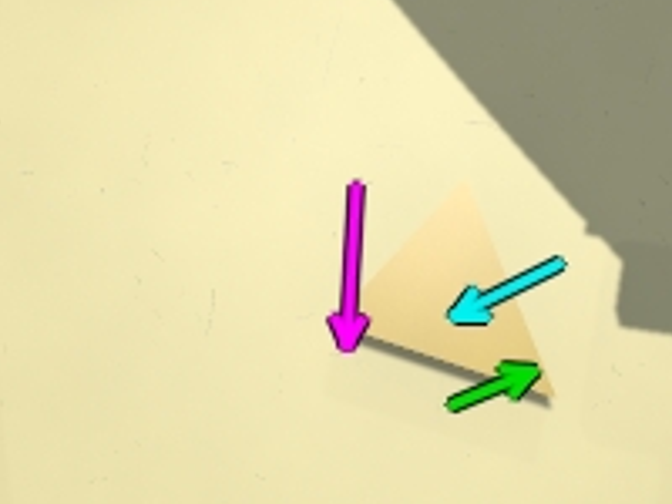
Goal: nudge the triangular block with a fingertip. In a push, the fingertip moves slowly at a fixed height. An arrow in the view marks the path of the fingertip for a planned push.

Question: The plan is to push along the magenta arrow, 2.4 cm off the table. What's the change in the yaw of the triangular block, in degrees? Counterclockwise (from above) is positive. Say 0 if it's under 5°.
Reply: 32
